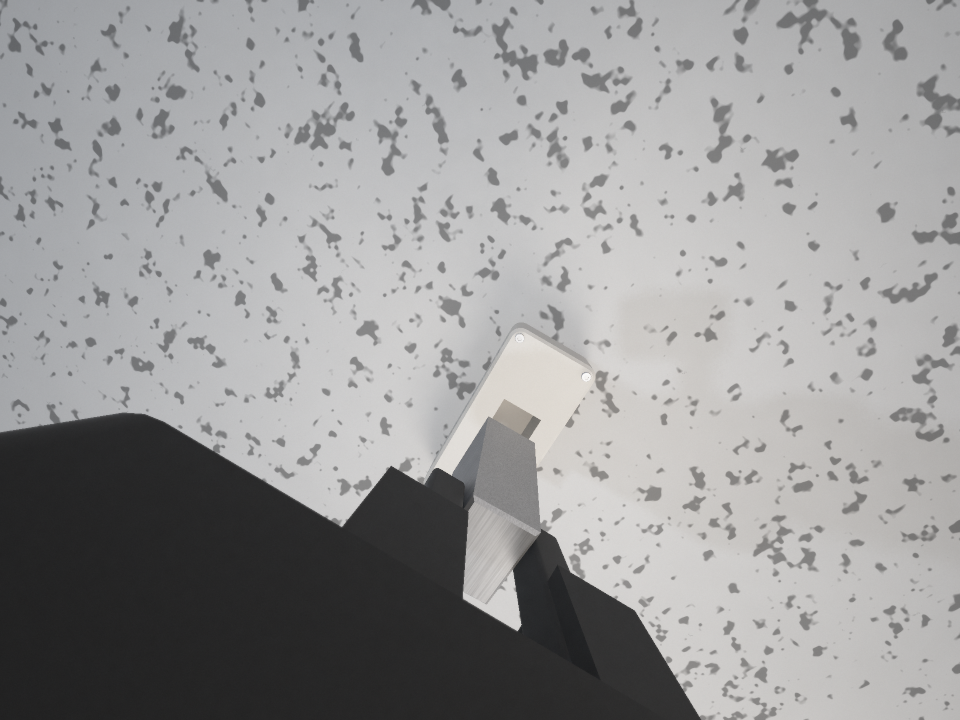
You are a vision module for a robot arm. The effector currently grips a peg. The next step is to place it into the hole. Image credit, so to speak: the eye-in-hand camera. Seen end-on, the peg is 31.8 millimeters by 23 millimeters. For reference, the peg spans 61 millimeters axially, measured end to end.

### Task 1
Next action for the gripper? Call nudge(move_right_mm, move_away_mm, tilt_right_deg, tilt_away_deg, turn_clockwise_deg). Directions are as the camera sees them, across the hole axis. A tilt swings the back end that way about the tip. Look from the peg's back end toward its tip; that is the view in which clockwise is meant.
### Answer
nudge(5.3, 6.9, -1, -3, -1)
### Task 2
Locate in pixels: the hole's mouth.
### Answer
[507, 433]
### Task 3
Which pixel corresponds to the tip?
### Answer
[493, 456]
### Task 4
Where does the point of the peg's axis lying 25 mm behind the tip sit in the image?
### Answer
[488, 488]
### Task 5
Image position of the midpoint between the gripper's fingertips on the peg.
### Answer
[487, 518]
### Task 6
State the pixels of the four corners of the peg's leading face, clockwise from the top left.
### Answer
[489, 418], [530, 442], [496, 492], [456, 470]
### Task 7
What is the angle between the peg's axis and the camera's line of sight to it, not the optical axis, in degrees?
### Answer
28°
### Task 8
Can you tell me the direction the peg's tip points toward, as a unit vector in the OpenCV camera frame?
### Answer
[0.10, -0.26, 0.96]
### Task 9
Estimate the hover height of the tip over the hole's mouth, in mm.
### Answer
47.5 mm
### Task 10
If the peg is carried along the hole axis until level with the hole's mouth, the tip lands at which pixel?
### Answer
[500, 419]
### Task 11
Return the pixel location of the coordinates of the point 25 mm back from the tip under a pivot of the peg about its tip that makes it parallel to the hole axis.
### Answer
[487, 484]
